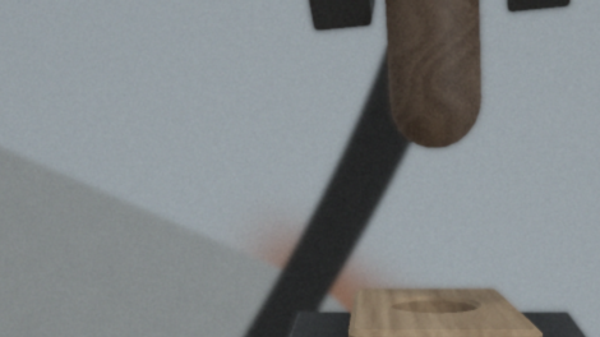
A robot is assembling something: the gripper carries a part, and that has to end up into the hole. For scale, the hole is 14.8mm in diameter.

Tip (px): [437, 148]
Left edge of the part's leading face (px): [428, 148]
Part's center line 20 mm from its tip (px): [432, 9]
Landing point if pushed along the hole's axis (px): [433, 307]
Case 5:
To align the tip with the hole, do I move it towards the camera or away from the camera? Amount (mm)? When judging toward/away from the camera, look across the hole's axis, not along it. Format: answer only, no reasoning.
Away, 3.1 mm
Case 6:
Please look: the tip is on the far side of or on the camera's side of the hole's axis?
Camera's side
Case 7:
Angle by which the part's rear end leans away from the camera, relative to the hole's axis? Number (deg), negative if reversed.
1
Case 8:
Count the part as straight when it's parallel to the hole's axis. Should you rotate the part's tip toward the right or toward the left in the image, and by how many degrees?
Toward the left, 4°
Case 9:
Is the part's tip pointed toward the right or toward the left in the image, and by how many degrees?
Toward the right, 4°
